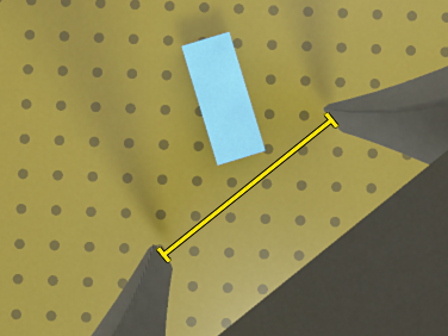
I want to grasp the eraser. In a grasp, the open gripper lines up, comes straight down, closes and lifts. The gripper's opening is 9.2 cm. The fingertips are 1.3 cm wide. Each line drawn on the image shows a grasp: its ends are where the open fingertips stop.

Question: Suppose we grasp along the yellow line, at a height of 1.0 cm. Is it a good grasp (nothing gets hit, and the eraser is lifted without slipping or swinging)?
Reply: No
